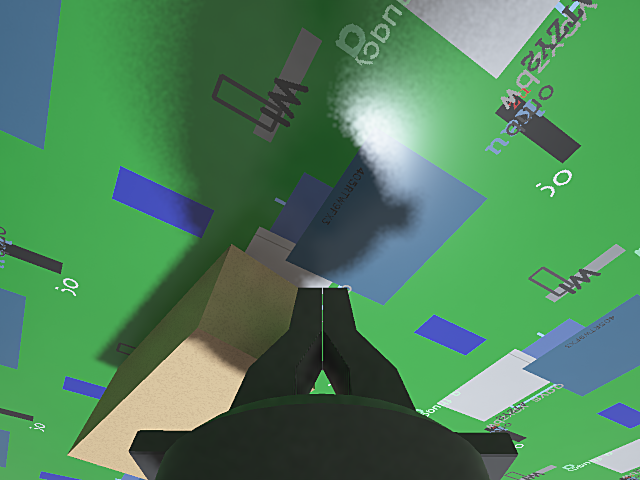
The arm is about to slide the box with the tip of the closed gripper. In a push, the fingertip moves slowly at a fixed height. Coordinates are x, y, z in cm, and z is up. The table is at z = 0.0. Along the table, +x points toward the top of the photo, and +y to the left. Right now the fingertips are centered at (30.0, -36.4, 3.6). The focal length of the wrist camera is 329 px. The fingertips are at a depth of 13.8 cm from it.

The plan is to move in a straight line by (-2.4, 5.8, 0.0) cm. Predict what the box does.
It slides, and turns counterclockwise by about 15° (seen from above).

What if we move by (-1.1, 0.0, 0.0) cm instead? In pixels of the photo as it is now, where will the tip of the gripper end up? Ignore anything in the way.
(322, 326)

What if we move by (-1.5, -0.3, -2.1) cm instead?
(329, 298)

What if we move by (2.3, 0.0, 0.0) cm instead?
(322, 265)
